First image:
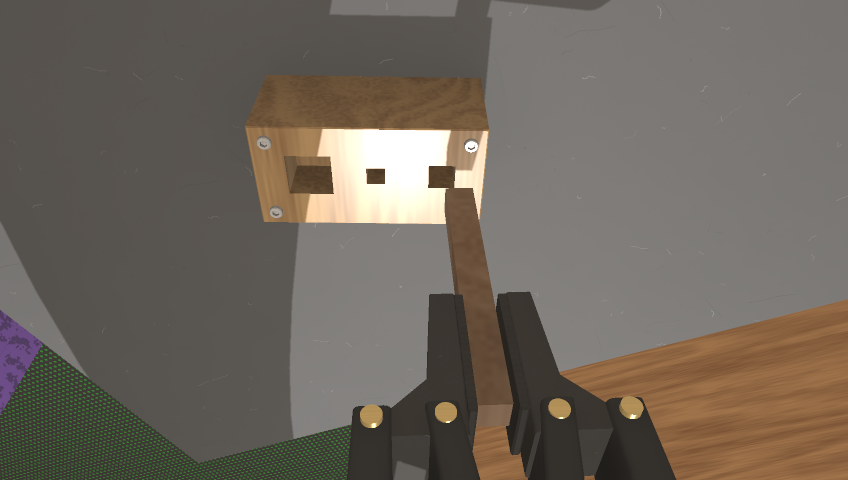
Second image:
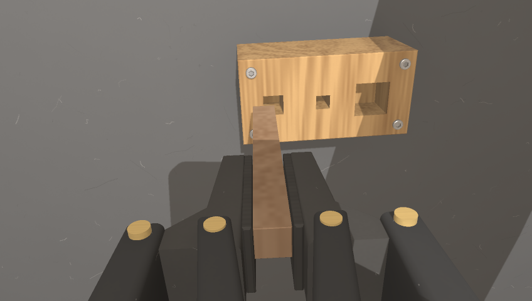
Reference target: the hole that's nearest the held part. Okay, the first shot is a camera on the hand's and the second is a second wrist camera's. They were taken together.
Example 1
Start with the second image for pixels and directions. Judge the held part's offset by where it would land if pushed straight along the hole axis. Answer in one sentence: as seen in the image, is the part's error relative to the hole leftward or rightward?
Its error is leftward.
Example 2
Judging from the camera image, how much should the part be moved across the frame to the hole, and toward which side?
5.0 mm toward the right
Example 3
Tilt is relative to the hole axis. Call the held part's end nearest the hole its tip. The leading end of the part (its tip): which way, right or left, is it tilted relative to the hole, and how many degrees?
Right, 3°
